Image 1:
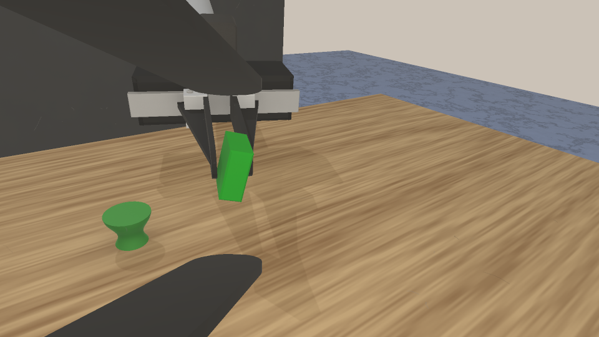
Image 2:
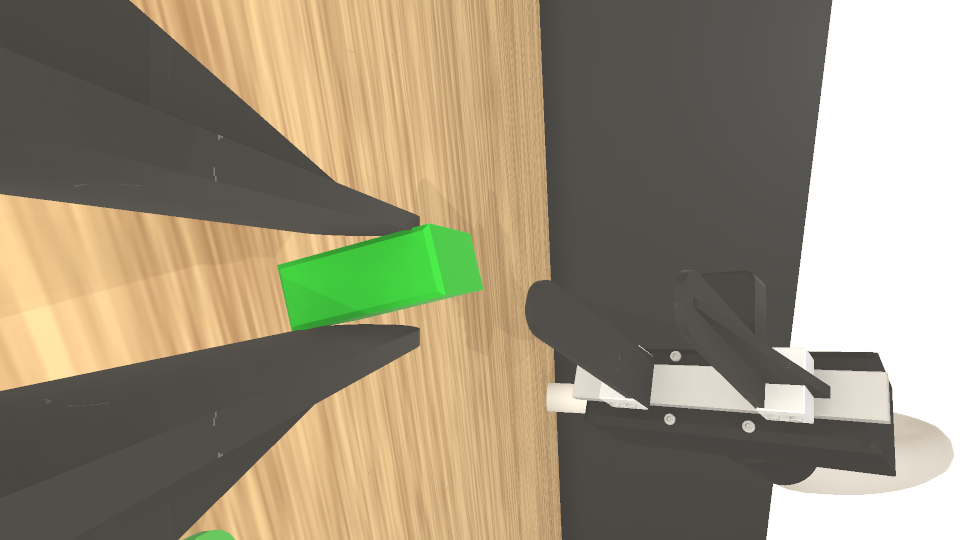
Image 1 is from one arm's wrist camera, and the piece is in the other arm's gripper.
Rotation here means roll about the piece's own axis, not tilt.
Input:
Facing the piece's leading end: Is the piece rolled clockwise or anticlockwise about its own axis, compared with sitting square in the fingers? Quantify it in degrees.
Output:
clockwise, 14°
